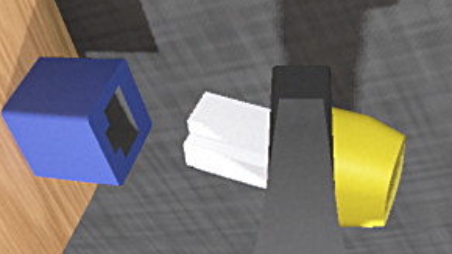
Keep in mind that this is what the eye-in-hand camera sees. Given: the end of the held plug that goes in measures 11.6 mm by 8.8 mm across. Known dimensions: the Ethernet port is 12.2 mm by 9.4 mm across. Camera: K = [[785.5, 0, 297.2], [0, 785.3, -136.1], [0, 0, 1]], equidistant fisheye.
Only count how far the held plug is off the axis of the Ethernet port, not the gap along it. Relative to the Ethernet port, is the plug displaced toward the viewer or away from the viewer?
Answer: Toward the viewer
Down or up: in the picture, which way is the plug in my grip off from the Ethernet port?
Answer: down
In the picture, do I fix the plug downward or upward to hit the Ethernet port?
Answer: Fix it upward in the picture.
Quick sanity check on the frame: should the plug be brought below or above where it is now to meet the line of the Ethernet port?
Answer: Above
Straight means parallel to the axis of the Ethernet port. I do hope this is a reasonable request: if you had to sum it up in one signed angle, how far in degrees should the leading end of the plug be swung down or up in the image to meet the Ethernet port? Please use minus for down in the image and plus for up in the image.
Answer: -14°
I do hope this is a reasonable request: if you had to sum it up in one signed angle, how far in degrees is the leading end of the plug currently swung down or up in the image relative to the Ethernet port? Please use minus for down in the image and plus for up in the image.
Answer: +14°
